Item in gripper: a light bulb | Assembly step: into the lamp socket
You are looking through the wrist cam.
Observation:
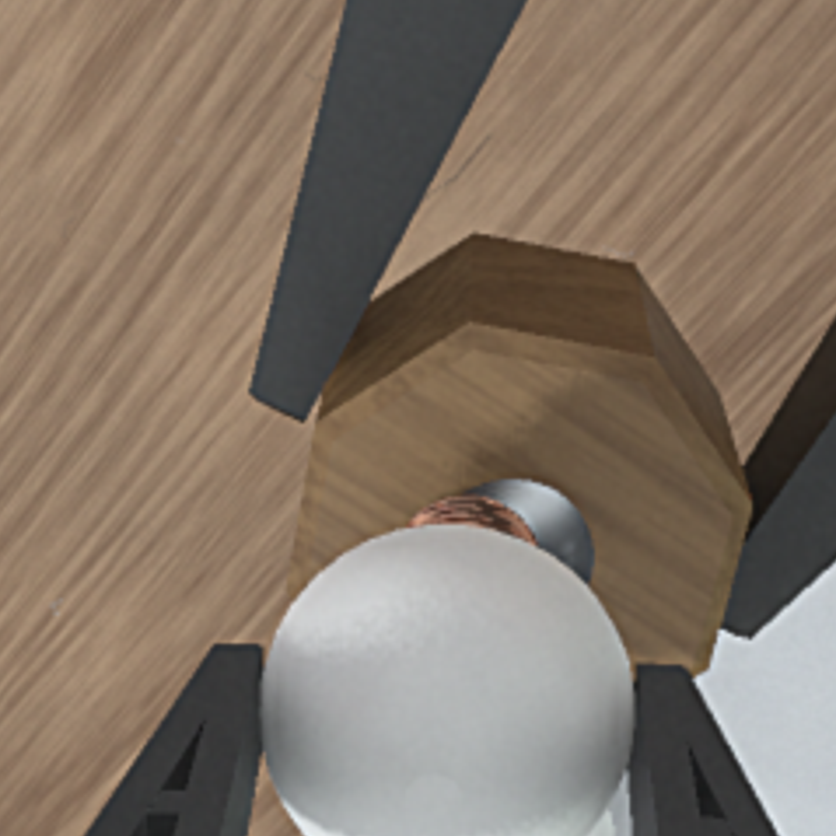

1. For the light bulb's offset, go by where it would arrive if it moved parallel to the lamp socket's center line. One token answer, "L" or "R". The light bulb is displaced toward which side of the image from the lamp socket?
L
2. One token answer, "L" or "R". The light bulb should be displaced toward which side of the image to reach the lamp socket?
R
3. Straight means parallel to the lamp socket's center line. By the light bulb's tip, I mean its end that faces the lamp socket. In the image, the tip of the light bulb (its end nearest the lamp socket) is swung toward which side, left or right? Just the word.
right
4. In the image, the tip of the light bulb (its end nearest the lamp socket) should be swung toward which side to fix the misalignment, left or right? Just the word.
left
